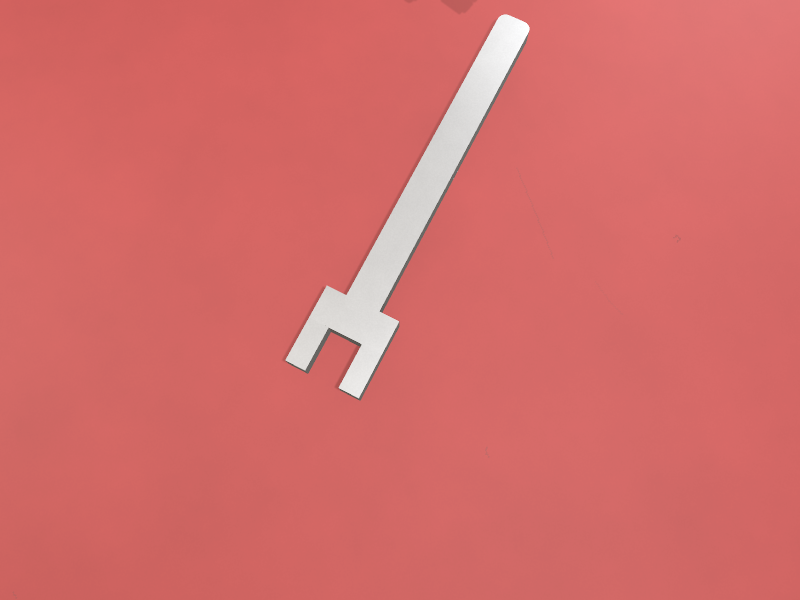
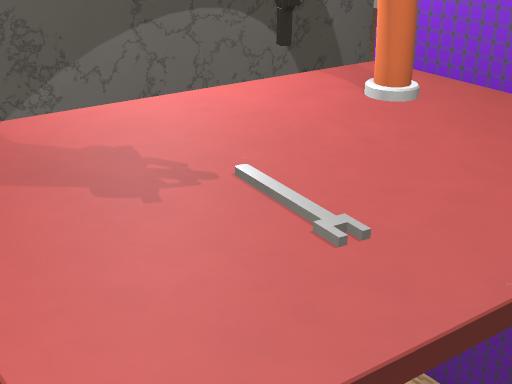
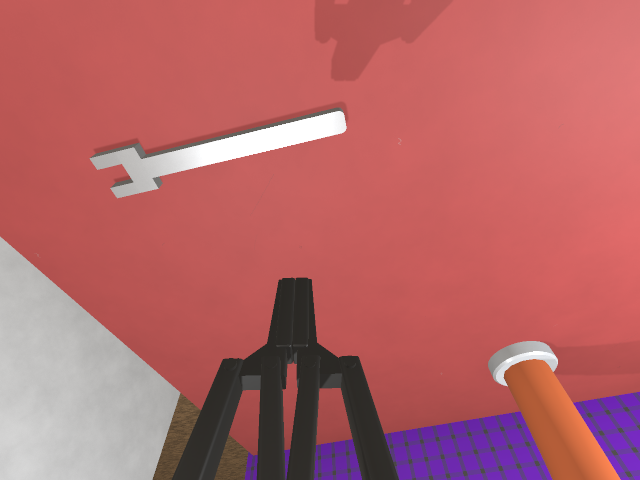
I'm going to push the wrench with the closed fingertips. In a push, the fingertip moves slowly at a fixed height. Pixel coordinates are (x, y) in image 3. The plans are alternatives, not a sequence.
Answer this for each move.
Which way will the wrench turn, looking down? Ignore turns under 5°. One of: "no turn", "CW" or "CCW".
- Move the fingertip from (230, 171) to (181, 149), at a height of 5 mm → CW
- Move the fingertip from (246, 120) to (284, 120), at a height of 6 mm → no turn
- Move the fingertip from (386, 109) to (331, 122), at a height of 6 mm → no turn
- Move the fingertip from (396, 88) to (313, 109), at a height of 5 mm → no turn
